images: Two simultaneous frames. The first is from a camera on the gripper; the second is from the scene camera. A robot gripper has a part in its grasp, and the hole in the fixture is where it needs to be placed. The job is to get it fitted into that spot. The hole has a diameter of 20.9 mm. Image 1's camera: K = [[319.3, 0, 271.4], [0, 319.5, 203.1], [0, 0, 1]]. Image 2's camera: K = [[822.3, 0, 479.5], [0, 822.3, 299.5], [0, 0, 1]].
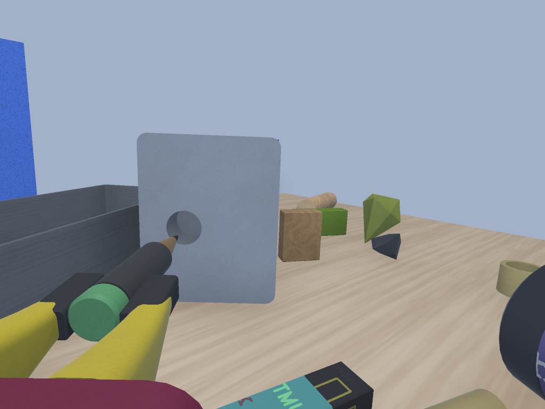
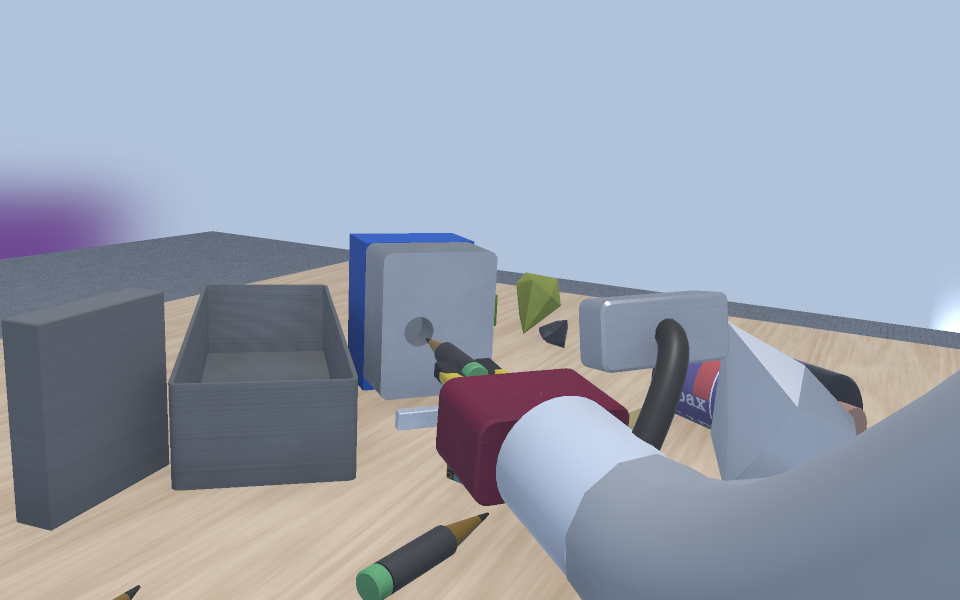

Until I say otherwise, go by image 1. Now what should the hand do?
It's lined up and straight, so guide it straight in.
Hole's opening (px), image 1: [184, 227]
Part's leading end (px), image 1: [177, 236]
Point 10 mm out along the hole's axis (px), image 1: [179, 232]
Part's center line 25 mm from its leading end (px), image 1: [162, 250]
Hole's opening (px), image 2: [419, 331]
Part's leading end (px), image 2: [426, 339]
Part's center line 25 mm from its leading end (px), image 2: [440, 349]
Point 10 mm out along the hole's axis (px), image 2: [424, 335]
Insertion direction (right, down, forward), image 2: [-0.40, -0.22, 0.89]
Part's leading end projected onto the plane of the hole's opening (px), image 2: [419, 333]
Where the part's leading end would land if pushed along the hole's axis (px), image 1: [184, 229]
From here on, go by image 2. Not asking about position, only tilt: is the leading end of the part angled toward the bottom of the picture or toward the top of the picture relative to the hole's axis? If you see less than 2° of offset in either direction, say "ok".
ok
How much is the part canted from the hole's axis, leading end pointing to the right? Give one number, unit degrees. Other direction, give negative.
0
